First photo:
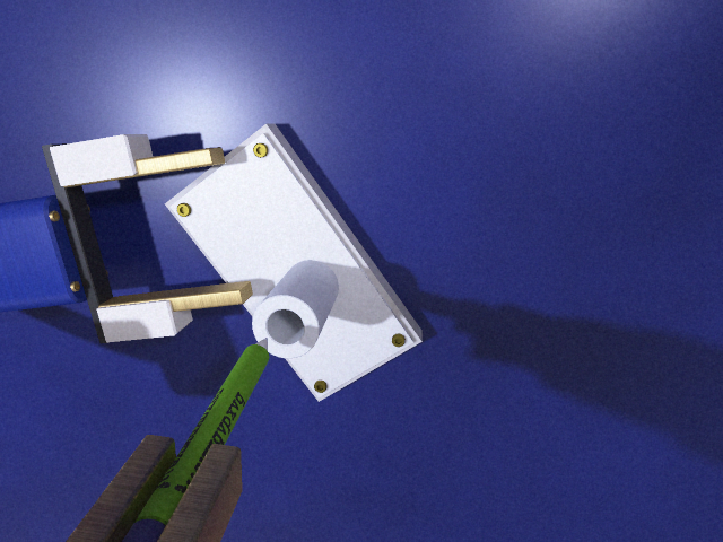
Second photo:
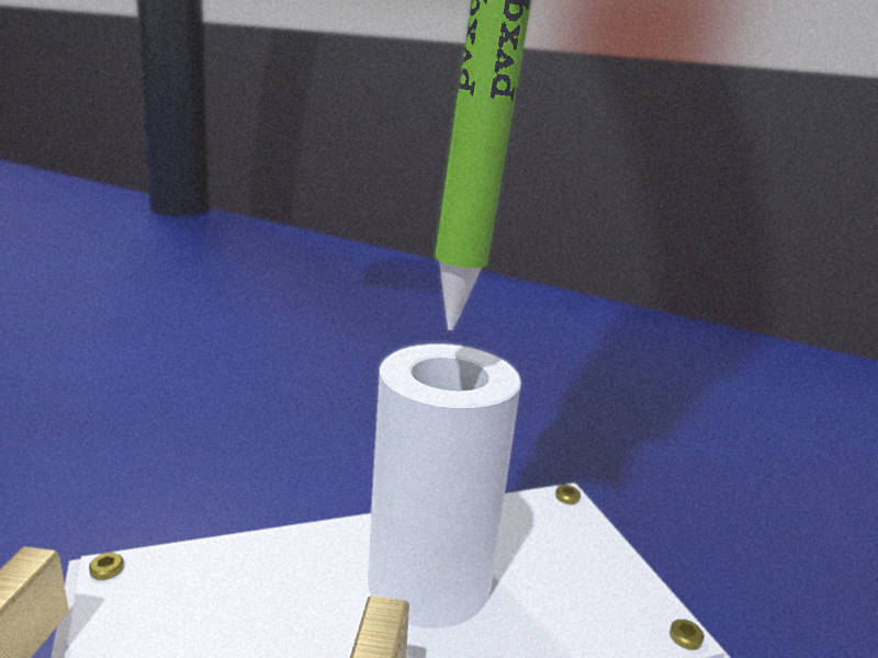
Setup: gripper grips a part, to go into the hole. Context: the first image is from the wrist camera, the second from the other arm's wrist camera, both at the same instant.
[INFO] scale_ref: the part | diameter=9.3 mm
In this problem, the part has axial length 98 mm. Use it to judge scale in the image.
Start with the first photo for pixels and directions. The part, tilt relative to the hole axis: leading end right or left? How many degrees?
1.1 deg left

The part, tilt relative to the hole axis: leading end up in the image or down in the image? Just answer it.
Up

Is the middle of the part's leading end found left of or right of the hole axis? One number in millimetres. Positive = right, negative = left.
-4.5

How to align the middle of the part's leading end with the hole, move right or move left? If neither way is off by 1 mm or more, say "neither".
Right

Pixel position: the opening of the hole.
(285, 327)

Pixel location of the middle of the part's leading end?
(266, 338)

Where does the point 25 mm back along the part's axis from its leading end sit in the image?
(246, 373)

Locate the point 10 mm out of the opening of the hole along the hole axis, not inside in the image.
(278, 338)

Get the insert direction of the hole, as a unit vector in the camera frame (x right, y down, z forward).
[0.12, -0.28, 0.95]

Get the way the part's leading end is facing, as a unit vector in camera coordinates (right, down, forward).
[0.10, -0.32, 0.94]

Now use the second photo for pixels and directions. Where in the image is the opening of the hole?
(450, 371)

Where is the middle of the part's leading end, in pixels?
(450, 329)

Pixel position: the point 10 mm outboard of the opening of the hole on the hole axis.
(455, 324)

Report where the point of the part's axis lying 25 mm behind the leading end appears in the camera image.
(471, 193)

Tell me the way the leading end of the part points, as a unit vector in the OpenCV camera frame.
[-0.13, 0.92, 0.37]

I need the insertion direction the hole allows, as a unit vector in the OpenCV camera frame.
[-0.08, 0.92, 0.38]

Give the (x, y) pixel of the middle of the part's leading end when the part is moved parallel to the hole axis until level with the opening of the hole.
(445, 381)

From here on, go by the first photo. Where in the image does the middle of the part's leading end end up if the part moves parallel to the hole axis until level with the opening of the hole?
(274, 327)

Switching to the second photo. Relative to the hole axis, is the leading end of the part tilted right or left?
Left

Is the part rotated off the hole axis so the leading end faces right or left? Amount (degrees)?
2.9 deg left
